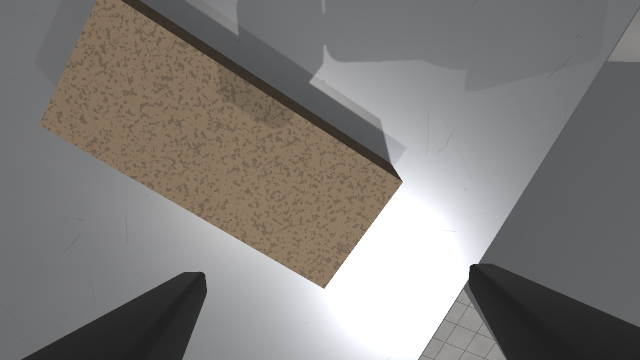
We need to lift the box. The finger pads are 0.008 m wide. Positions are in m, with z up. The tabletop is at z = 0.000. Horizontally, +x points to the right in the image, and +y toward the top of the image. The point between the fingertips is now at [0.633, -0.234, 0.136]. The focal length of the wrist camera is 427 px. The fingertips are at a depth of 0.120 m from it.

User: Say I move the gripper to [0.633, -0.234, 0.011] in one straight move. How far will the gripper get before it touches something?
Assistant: About 0.100 m
